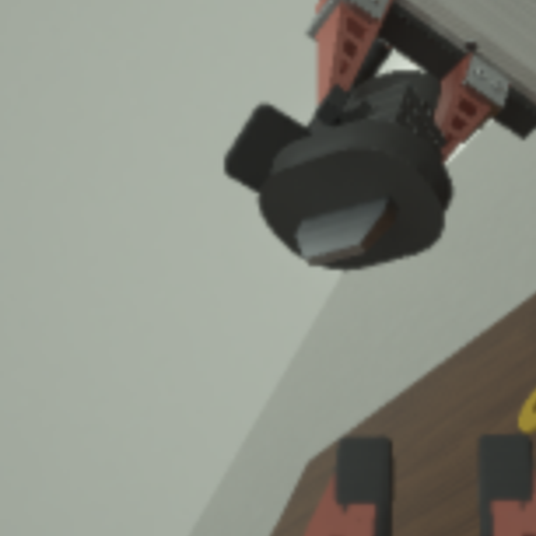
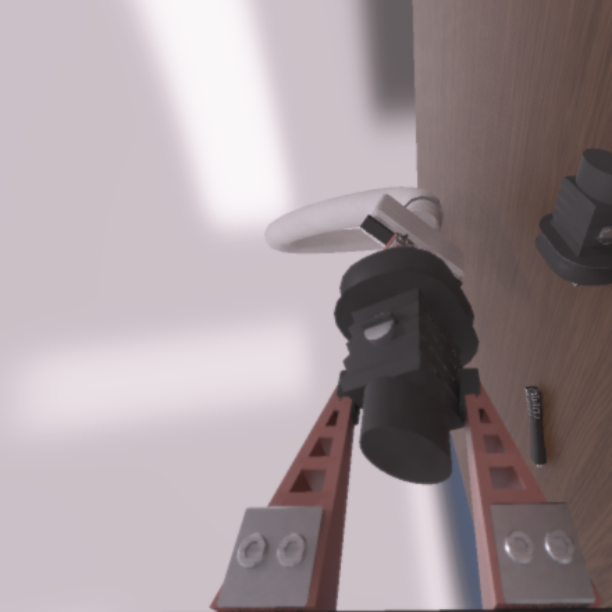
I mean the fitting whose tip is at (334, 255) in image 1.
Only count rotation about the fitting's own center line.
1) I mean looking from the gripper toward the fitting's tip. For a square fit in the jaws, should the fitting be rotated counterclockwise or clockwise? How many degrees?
25 deg clockwise
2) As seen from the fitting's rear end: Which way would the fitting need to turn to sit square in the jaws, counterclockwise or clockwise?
Clockwise
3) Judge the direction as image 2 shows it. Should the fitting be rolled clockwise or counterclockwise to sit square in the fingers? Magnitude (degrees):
25 deg clockwise
